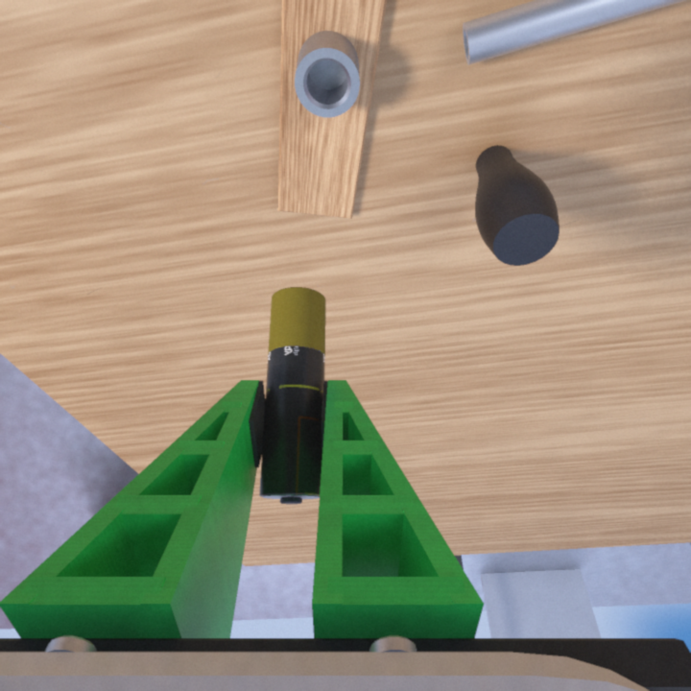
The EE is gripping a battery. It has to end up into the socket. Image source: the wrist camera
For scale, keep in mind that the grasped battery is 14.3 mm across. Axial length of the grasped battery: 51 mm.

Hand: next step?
Swing the battery's tail end 2° to the left and 19° nearer to the camera, pivoting on its leading end. Move the battery 0.004 m to the right and 0.020 m nearer to the camera. Then push it straight in.
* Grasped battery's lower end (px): [298, 298]
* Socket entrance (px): [327, 84]
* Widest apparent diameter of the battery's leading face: 54 px
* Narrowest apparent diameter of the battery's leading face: 25 px
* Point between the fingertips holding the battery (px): [295, 403]
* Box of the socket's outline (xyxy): [306, 61, 347, 105]
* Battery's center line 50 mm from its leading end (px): [291, 497]
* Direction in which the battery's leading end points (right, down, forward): [0.00, -0.93, 0.37]
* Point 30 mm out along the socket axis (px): [325, 122]
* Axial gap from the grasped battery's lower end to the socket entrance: 0.090 m
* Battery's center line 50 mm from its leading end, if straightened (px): [283, 477]
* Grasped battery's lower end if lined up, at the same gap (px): [318, 240]
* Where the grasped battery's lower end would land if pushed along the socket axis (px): [313, 136]
